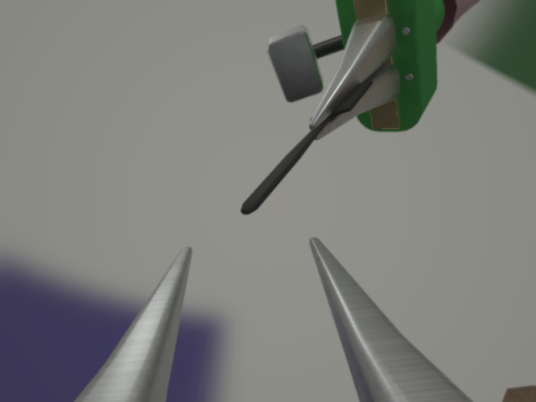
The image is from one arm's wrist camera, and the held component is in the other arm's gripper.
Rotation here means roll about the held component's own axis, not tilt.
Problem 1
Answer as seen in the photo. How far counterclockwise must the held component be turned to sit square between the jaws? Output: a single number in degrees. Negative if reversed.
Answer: -14
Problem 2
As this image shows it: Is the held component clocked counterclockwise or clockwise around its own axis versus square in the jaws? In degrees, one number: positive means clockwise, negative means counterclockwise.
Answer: -14
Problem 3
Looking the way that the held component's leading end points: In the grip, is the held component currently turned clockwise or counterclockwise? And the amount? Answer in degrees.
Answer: Clockwise, 14°
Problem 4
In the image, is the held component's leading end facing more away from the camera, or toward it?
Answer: Toward
